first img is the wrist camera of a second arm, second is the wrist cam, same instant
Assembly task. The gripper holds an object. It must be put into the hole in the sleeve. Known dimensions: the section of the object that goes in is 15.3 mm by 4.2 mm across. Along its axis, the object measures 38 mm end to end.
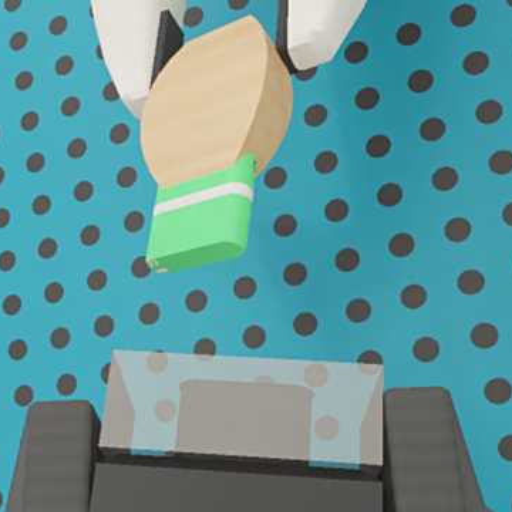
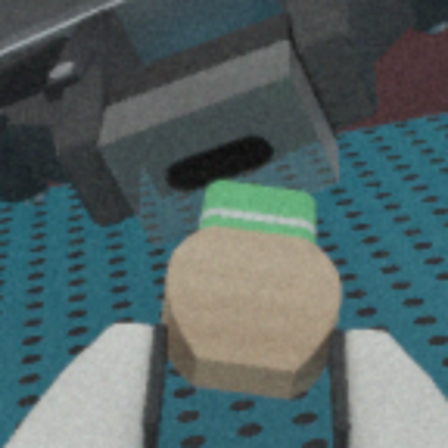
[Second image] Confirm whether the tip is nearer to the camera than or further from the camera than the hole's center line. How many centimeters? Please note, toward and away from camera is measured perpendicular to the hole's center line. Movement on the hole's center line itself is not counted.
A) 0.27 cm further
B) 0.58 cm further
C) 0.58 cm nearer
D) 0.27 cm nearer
C

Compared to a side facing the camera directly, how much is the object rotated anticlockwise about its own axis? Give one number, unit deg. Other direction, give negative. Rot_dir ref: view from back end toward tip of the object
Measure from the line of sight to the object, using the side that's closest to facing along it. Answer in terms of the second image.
-2

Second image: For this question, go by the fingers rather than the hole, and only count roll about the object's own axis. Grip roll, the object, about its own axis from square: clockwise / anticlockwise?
Clockwise

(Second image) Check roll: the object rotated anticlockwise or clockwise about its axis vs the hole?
Clockwise

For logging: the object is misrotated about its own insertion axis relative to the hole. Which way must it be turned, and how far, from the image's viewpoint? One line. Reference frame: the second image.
counterclockwise 30 degrees

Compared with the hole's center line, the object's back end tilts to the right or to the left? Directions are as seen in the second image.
Left

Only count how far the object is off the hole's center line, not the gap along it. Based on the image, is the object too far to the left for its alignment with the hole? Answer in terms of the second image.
No
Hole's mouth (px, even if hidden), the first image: (246, 391)
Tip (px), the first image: (194, 258)
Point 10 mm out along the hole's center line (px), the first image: (251, 321)
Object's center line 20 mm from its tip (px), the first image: (211, 134)
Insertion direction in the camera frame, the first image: [-0.09, 0.92, -0.37]
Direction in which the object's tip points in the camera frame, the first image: [-0.12, 0.93, -0.34]
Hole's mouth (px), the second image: (219, 164)
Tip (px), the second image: (261, 198)
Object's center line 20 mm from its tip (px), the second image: (252, 285)
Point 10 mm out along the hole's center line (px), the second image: (216, 201)
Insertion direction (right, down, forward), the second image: [0.02, -0.47, 0.88]
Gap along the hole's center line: 1.77 cm
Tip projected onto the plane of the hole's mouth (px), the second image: (262, 133)
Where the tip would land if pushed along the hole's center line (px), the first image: (181, 379)

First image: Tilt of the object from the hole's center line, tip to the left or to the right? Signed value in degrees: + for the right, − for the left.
-2

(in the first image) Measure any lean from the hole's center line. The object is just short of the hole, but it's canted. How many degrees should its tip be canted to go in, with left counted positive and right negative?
-2°
